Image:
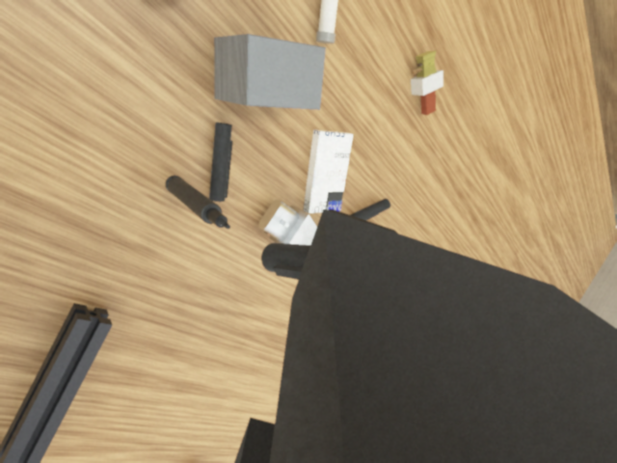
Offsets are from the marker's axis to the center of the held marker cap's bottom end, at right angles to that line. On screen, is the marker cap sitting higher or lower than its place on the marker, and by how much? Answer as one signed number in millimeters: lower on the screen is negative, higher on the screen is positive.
+9 mm
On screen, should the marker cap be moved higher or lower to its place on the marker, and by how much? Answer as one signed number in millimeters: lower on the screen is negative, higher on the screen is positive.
-9 mm
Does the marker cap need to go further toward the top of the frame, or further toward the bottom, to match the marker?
Further toward the bottom
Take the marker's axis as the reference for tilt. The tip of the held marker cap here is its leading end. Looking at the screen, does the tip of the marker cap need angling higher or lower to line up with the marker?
Higher
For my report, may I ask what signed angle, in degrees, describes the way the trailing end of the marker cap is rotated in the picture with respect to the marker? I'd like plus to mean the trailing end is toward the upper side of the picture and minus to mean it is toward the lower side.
+18°
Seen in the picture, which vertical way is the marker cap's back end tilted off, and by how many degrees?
Up, 18°
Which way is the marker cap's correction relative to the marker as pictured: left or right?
Right
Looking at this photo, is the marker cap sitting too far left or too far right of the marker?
It's sitting too far left.
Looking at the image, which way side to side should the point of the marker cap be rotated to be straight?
Right
